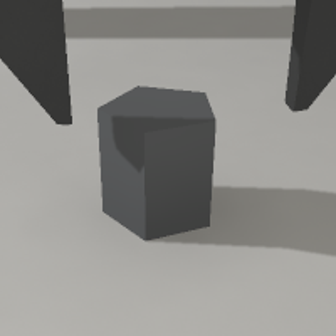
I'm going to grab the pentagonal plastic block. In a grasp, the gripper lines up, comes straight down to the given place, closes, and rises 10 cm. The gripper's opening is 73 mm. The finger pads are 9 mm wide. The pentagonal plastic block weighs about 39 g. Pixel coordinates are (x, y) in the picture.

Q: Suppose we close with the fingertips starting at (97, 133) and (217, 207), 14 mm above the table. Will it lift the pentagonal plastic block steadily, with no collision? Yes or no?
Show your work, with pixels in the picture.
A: Way in: clear.
The fingers overlap it by 27 mm from their tips.
Width at the pads: 39 mm
Once gripped, the pads press on it about 5° from head-on.
Weight: about 39 g
Center of mass: (159, 161), 3 mm horizontally from the middle of where it's gripped
The pads can hold that.
Answer: Yes
